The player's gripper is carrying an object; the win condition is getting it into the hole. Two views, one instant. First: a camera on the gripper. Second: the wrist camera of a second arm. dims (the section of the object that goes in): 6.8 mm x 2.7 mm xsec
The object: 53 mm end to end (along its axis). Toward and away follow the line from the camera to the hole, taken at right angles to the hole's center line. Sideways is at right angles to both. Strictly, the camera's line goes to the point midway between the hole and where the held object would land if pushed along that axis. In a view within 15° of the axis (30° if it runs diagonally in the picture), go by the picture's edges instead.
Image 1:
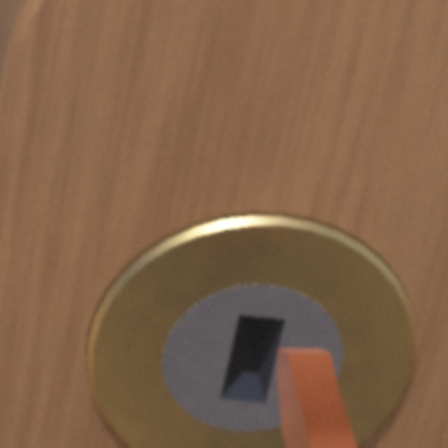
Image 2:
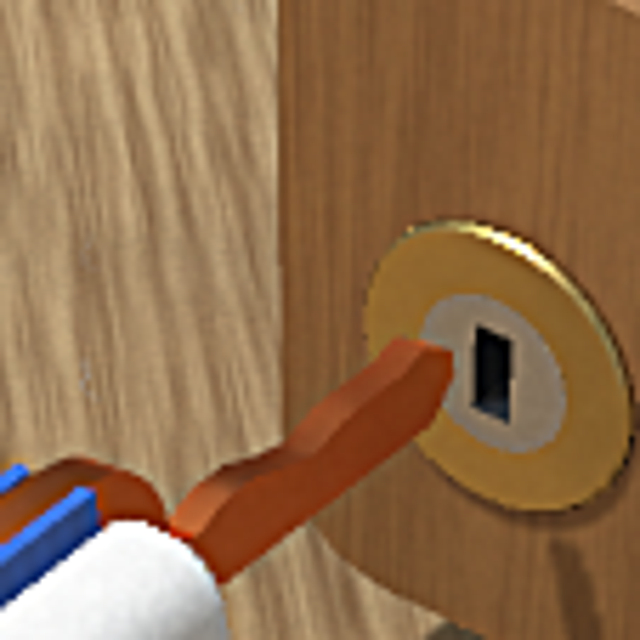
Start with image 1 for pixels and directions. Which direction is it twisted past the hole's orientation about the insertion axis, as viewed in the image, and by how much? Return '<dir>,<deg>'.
counterclockwise,7

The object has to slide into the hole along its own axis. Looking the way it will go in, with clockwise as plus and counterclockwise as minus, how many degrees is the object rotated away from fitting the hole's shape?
-7°

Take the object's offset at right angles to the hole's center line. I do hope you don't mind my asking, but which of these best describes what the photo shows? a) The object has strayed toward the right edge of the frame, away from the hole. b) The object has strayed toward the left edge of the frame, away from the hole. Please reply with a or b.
a

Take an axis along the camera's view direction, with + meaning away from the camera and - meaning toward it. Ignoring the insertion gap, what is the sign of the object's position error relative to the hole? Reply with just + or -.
-

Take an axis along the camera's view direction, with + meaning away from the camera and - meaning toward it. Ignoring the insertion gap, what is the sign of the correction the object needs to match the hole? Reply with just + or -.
+

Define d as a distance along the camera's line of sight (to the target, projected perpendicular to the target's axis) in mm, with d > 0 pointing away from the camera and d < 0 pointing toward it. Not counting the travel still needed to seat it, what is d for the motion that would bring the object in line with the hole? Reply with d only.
5.5
